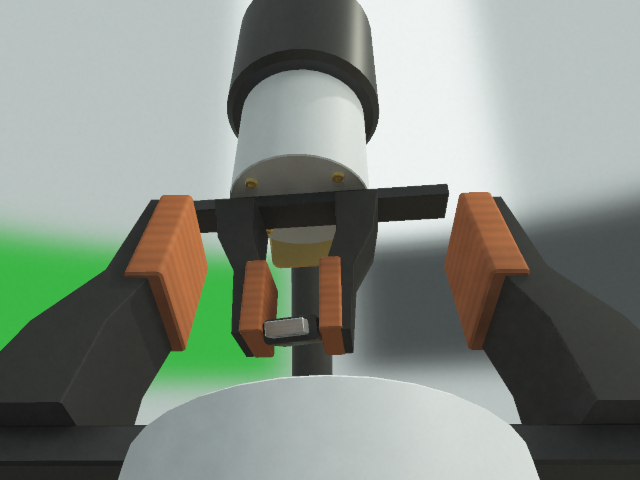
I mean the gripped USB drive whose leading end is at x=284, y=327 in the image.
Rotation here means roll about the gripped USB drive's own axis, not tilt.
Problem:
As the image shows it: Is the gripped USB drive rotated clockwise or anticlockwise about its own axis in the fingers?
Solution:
anticlockwise
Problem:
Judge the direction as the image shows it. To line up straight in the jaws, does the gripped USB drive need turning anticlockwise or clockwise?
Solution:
clockwise
